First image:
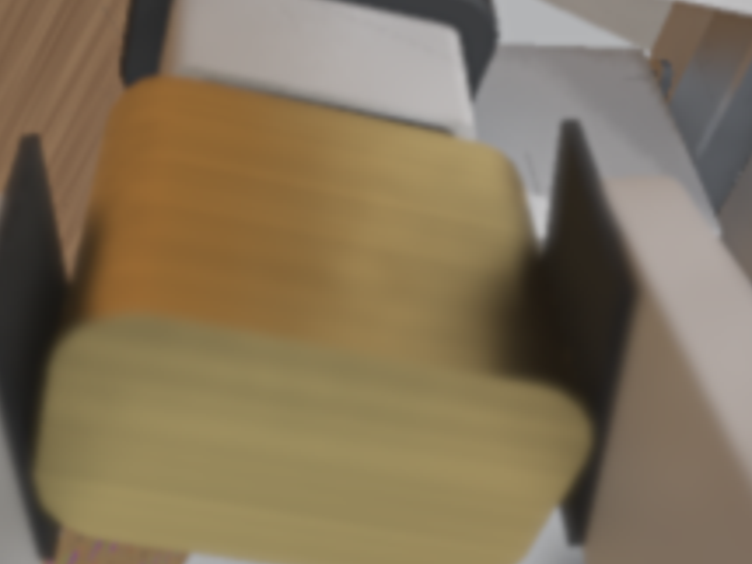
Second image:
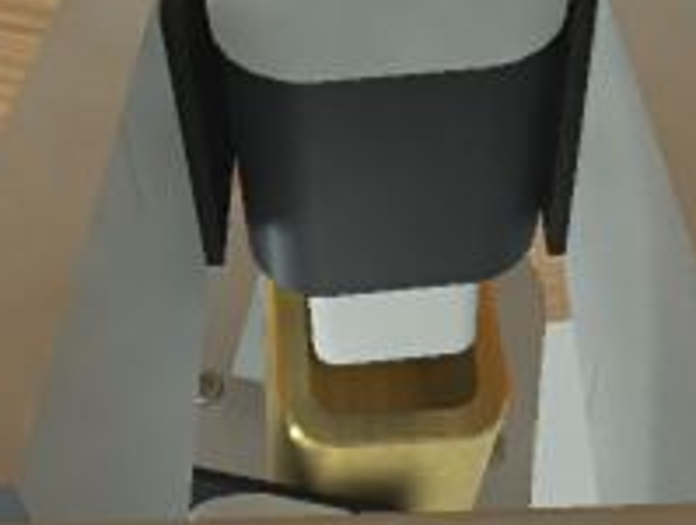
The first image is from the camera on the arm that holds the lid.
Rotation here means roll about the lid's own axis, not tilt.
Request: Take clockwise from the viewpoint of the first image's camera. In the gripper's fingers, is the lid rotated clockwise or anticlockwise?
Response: clockwise
